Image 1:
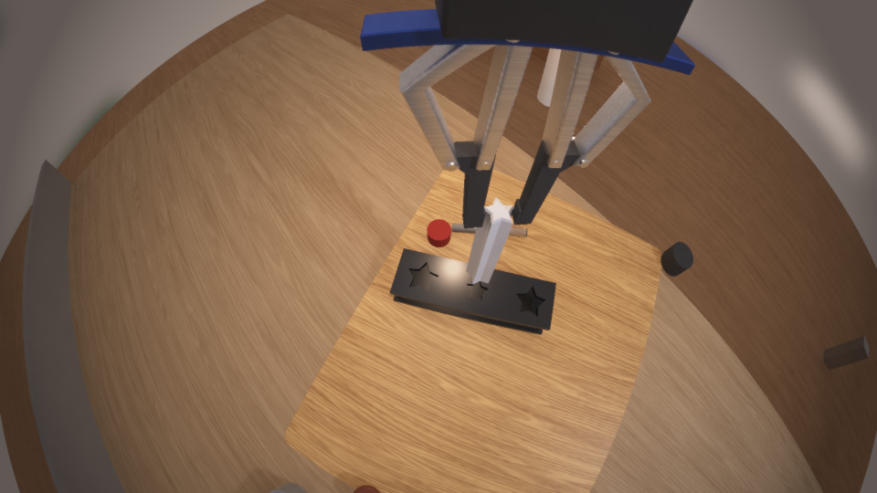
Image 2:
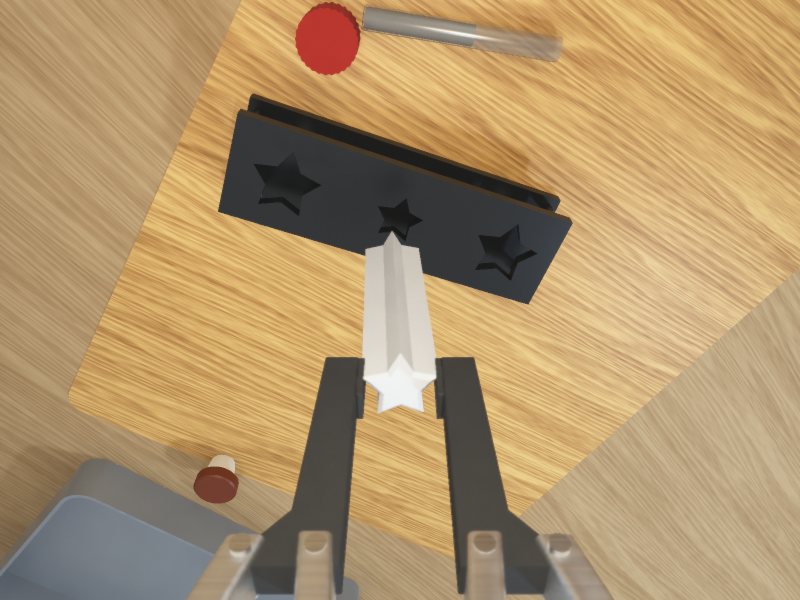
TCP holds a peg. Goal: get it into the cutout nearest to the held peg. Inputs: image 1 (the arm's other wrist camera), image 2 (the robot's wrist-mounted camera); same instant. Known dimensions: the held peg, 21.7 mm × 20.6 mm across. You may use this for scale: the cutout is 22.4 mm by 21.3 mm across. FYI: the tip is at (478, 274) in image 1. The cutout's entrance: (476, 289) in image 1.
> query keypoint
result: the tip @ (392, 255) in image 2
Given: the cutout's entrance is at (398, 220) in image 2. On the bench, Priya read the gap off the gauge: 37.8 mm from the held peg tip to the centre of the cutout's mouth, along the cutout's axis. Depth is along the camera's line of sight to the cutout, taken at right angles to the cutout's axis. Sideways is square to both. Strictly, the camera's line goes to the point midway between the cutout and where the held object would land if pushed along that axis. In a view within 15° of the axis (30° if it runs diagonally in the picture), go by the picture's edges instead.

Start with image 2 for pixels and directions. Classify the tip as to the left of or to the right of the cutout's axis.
Left
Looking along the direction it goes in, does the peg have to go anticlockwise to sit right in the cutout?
No
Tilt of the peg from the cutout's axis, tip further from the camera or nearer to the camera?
Further
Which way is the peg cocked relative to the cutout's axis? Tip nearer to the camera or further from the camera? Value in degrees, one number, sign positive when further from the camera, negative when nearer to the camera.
+5
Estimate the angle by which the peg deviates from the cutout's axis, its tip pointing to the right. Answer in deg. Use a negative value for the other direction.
-2
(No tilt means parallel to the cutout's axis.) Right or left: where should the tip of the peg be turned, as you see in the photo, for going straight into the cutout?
right
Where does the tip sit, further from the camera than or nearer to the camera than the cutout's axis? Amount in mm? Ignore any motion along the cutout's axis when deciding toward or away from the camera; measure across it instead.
Nearer, 2 mm
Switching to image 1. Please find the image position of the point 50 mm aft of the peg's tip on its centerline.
(488, 245)
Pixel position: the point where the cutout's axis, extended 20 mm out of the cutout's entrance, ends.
(479, 283)
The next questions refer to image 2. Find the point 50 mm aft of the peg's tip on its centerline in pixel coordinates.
(395, 314)
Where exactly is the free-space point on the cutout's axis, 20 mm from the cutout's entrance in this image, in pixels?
(398, 239)
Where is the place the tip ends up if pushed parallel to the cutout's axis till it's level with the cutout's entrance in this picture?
(393, 216)
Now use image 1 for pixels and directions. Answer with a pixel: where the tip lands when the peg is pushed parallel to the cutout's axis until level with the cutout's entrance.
(474, 288)
